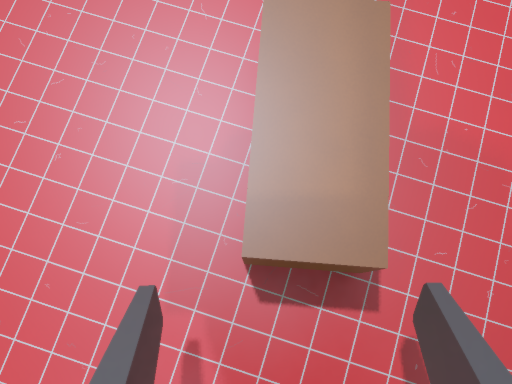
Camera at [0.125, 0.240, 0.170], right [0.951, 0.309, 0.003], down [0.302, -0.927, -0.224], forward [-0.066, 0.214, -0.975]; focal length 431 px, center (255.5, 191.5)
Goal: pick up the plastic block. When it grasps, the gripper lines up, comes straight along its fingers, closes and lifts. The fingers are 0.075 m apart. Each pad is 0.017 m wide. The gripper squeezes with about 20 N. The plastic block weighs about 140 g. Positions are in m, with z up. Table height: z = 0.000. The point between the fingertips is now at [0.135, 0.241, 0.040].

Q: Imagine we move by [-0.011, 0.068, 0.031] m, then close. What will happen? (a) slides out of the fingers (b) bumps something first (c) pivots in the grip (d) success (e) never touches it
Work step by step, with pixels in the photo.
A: Open fingertips: [189, 31] and [481, 29]
Their height above the table: 0.071 m
Way in: clear.
Between the pads: nothing. They close 0.037 m to the side of it.
Answer: e

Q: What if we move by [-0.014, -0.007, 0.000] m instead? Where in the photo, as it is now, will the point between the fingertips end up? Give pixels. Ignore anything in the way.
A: [235, 309]

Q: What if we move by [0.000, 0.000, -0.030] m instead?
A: [282, 299]

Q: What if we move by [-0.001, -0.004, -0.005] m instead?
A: [278, 313]
